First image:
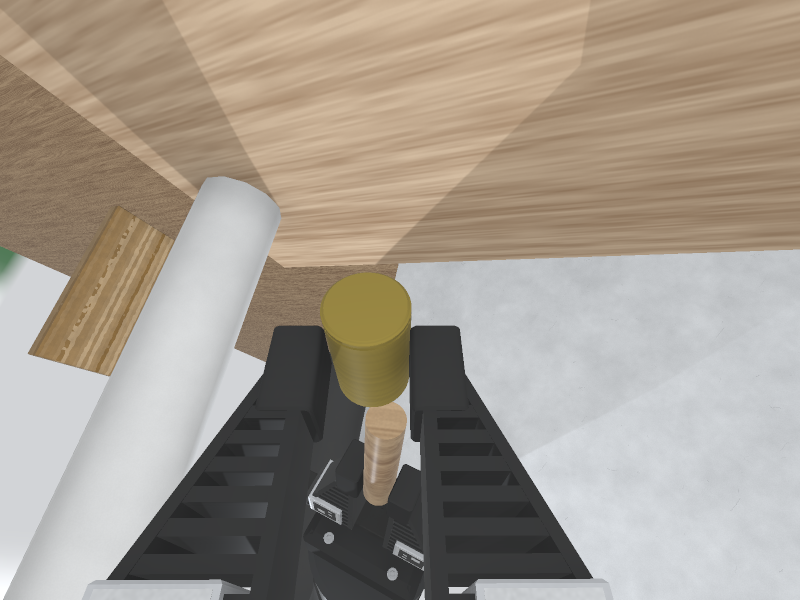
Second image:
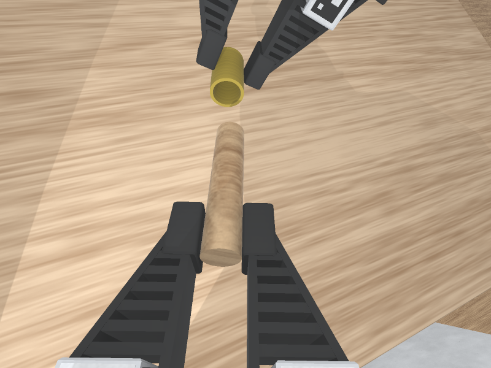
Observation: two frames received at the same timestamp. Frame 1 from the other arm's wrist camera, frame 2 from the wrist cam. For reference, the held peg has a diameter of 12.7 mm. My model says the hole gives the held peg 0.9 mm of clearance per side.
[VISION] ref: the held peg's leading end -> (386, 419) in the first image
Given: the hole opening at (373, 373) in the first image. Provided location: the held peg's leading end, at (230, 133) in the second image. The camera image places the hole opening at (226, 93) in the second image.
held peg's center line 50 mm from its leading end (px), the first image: (379, 479)
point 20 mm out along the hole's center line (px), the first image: (377, 404)
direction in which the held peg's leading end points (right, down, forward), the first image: [0.08, -0.69, -0.72]
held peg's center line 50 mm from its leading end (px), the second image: (223, 228)
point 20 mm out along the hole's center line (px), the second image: (225, 120)
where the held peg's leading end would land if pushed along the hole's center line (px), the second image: (231, 93)
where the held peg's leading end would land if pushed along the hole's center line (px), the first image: (382, 377)

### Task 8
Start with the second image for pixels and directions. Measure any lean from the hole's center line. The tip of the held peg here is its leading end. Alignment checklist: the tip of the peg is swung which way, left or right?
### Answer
right

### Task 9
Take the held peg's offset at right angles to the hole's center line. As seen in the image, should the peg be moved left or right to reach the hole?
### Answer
Left

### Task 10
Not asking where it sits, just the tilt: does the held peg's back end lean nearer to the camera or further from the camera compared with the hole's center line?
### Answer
nearer

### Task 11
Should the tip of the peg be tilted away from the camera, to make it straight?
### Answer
No

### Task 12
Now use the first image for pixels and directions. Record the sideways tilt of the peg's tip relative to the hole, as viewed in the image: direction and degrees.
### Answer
Right, 5°
